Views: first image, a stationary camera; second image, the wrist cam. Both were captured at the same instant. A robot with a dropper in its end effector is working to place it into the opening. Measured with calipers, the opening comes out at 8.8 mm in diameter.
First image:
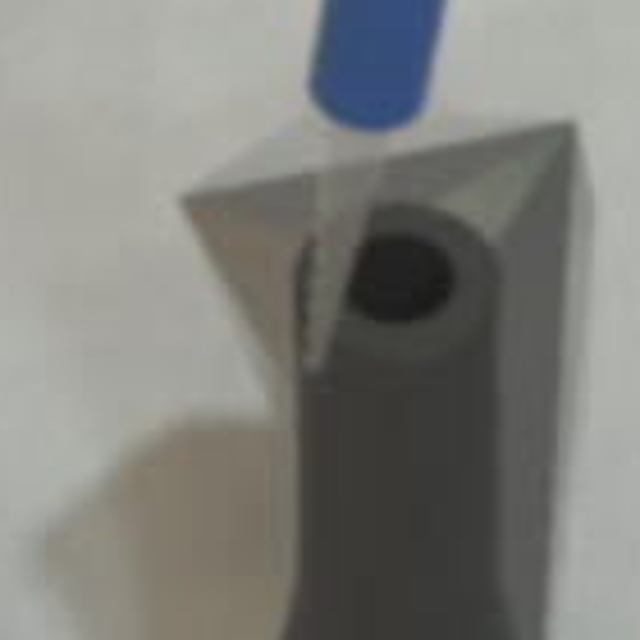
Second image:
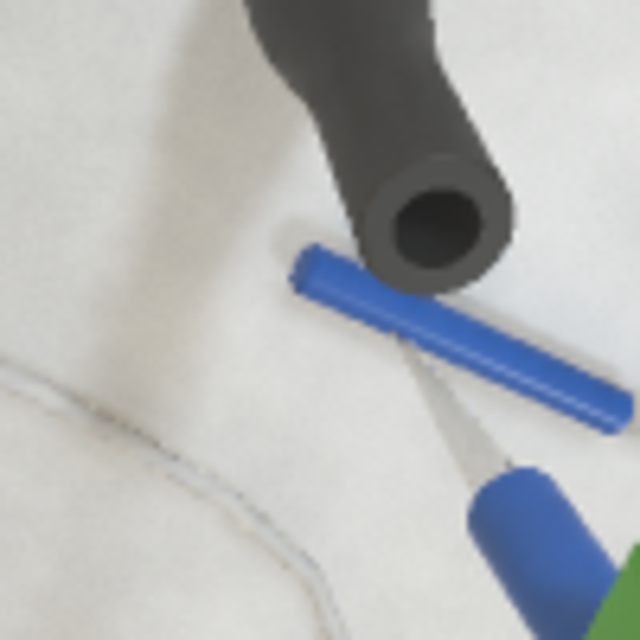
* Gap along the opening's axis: 2 mm
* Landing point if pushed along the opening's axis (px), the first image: (313, 379)
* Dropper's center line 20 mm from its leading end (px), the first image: (348, 187)
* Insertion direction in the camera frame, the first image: [-0.01, 0.62, 0.78]
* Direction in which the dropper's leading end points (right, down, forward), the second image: [-0.40, -0.56, 0.73]
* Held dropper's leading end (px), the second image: (396, 334)
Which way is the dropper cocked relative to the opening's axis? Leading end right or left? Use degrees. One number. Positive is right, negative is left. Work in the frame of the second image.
-7.8
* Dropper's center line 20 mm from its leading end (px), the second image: (468, 442)
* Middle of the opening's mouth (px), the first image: (397, 278)
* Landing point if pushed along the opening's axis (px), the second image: (393, 326)
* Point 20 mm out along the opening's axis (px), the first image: (396, 100)
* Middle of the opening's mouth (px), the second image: (437, 228)
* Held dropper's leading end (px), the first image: (313, 366)
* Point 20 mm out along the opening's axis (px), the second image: (486, 340)
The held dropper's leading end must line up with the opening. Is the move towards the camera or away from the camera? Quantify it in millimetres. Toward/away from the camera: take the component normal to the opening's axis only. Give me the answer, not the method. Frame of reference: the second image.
9 mm towards
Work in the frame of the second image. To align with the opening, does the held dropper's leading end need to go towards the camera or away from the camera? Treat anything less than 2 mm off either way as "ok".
Towards
